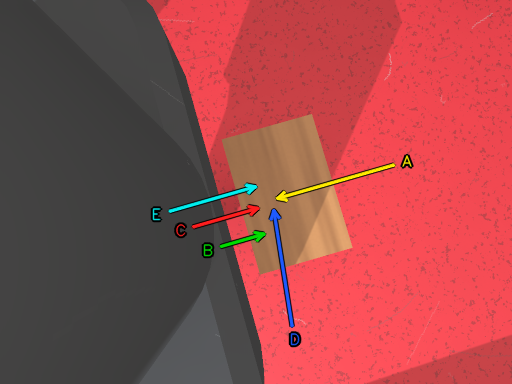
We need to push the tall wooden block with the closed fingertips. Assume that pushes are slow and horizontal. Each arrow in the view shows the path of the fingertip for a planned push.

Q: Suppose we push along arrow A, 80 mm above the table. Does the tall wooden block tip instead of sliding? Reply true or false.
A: true
